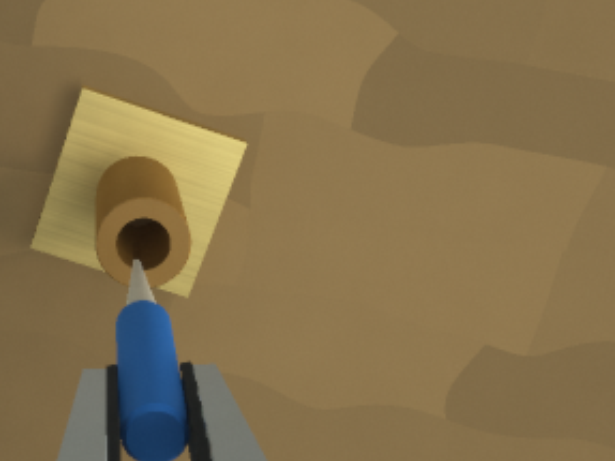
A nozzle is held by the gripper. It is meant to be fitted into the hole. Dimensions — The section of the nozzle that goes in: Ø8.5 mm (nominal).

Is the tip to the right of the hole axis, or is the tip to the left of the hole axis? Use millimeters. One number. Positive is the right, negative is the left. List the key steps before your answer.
Tip at (136, 262), hole at (143, 244)
Gap along the axis ≈ 16.2 mm
Pushed straight in, it lands at (134, 242)
Its miss has a component of 8.8 px to the left
Scale that way ≈ 3.75 px/mm
Offset = 8.8 / 3.75 = 2.3 mm
=> -2.3

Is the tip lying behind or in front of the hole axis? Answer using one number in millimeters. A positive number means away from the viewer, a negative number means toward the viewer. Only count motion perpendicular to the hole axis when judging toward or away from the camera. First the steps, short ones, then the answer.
Tip at (136, 262), hole at (143, 244)
Gap along the axis ≈ 16.2 mm
Pushed straight in, it lands at (134, 242)
Its miss has a component of 2.6 px toward the viewer
Scale that way ≈ 3.57 px/mm
Offset = 2.6 / 3.57 = 0.7 mm
=> -0.7

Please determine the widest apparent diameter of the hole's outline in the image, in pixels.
55

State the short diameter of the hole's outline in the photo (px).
52

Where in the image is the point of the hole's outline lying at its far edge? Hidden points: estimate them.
(146, 270)

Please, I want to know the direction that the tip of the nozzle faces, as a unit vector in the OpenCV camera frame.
[-0.01, -0.34, 0.94]

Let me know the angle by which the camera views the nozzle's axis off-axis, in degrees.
19

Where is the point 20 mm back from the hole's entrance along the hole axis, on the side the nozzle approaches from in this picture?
(146, 268)

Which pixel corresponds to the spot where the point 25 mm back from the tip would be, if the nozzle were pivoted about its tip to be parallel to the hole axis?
(140, 297)
